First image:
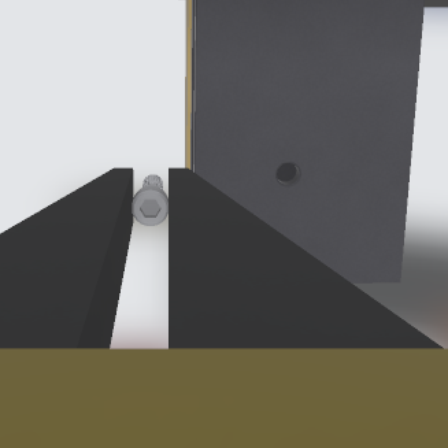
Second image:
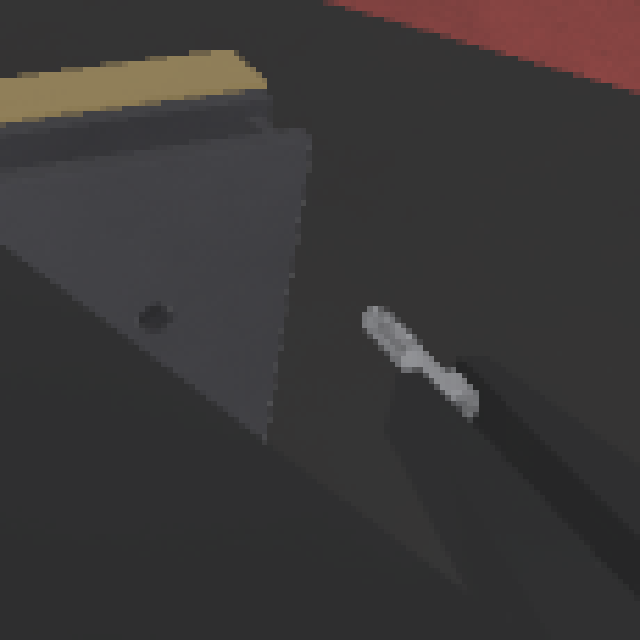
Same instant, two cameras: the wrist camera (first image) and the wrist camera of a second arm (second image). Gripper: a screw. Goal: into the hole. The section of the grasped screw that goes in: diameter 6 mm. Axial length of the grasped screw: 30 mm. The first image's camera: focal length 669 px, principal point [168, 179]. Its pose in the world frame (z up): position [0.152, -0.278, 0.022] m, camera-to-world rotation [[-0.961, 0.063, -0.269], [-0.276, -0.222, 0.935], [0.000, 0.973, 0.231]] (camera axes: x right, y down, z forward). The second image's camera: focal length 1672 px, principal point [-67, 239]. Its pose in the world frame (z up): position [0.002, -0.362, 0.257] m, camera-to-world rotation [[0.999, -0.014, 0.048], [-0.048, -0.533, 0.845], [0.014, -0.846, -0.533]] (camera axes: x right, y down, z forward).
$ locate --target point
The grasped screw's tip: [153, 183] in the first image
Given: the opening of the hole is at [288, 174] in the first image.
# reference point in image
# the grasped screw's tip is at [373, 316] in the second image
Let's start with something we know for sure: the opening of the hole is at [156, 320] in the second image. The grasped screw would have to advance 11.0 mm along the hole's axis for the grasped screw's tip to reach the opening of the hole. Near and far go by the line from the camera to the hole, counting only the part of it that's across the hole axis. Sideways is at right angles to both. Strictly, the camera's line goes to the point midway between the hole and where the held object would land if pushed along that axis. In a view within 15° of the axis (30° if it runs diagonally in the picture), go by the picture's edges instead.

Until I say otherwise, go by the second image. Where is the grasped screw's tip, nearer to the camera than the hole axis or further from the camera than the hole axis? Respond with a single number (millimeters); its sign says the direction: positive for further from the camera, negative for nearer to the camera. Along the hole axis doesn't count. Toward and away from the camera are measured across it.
25.6
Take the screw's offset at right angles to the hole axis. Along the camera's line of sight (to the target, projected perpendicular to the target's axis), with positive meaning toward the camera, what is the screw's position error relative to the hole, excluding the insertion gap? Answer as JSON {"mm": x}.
{"mm": -25.6}
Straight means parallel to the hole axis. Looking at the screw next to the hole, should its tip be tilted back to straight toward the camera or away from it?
Its tip should be tilted back away from the camera.
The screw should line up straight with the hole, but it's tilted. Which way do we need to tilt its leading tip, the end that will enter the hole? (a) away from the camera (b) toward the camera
a
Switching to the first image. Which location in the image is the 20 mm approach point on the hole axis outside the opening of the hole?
[302, 190]
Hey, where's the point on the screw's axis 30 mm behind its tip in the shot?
[150, 208]
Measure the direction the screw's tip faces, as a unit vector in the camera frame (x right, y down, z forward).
[0.00, -0.20, 0.98]
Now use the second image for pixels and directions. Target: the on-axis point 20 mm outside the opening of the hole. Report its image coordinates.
[199, 378]
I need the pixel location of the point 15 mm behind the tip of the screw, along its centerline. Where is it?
[414, 361]
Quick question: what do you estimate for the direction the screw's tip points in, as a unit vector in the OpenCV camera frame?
[-0.32, -0.54, 0.78]
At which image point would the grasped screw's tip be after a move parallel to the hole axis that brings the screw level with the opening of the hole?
[345, 286]
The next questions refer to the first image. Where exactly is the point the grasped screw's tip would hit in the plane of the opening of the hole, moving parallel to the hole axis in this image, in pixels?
[152, 175]
